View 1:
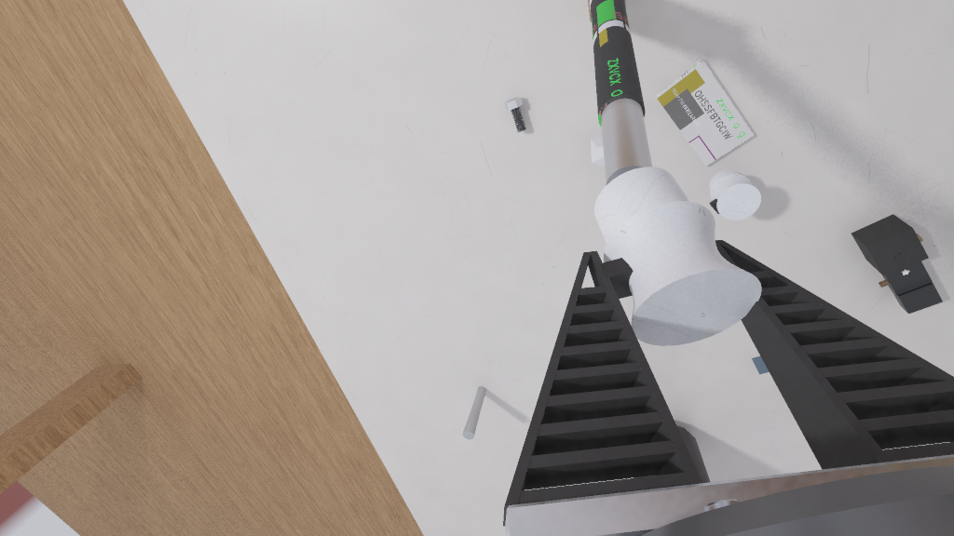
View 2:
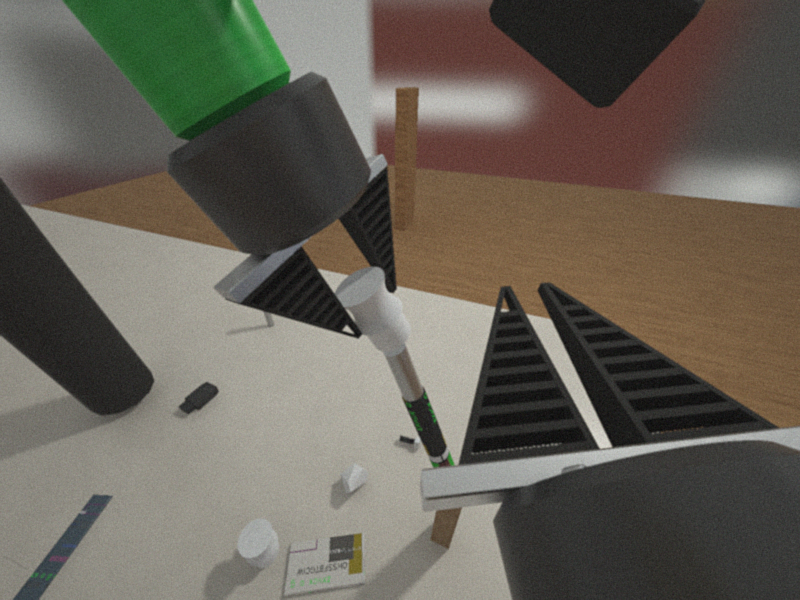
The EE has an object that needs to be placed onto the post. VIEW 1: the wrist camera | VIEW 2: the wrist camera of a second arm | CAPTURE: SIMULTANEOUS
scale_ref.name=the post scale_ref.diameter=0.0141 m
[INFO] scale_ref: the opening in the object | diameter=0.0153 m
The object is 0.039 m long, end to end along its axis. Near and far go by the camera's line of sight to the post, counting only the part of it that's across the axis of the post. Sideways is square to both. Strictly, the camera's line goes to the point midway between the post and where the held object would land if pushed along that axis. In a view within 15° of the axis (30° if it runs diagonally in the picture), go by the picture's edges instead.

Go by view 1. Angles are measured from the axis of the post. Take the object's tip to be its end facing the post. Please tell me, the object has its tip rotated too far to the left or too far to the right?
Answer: Too far to the left.

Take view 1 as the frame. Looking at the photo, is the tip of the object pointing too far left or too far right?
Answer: It's pointing too far left.

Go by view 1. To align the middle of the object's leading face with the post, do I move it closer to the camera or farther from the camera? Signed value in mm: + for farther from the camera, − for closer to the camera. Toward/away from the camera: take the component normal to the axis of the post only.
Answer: 2.6

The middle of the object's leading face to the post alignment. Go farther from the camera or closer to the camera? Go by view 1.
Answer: farther

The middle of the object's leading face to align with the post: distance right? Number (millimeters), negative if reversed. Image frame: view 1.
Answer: -0.7

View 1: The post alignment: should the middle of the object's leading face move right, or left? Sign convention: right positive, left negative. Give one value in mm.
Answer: -0.7
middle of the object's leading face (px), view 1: [634, 200]
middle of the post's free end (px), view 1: [630, 184]
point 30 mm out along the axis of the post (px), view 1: [639, 259]
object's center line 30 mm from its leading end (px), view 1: [677, 279]
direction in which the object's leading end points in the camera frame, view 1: [-0.10, -0.73, 0.67]
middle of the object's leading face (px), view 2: [392, 335]
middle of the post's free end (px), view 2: [394, 348]
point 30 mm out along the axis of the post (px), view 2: [376, 306]
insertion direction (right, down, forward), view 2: [0.32, 0.84, 0.44]
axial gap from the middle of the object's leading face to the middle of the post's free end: 10.3 mm
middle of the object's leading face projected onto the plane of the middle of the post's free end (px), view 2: [397, 349]
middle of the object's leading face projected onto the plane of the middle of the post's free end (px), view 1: [631, 177]

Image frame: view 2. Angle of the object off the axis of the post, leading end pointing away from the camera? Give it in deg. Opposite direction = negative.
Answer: 11

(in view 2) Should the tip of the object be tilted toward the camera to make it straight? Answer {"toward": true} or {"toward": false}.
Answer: {"toward": true}

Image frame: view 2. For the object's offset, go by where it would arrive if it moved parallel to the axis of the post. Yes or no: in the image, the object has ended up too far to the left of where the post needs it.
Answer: No

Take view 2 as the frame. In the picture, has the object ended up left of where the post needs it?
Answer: No
